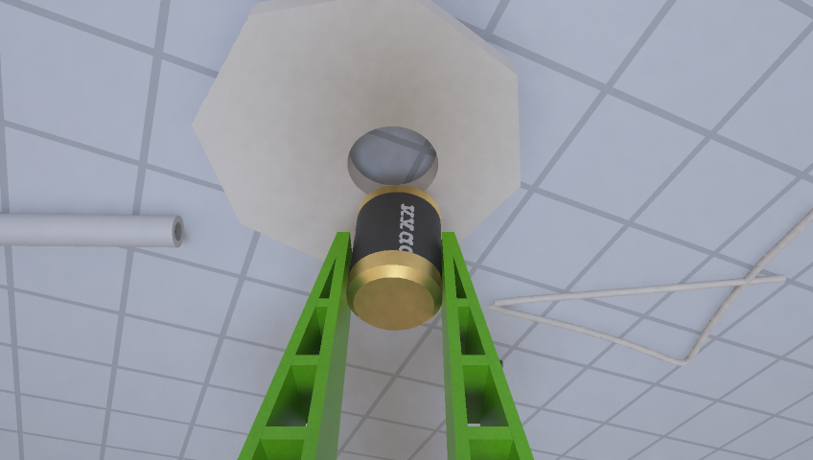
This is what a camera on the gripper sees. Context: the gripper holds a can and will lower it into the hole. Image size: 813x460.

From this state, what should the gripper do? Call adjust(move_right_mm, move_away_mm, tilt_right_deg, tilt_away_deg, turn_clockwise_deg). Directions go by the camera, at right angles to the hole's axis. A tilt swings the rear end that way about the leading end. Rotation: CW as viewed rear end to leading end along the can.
adjust(-1.9, -11.7, 2, 1, 0)

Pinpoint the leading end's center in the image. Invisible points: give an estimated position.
(399,213)

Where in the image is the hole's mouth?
(392,165)

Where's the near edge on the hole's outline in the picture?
(392,126)

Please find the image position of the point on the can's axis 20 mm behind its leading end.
(396,262)

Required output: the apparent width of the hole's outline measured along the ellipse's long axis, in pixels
91

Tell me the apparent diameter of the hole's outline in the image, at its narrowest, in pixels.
74

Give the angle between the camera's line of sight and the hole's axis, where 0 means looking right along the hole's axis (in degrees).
36

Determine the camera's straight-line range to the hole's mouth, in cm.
15.7 cm

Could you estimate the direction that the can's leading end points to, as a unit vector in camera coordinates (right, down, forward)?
[0.02, -0.66, 0.75]

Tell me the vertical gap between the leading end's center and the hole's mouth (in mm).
7.1

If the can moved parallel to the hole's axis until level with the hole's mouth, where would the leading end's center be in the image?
(399,198)
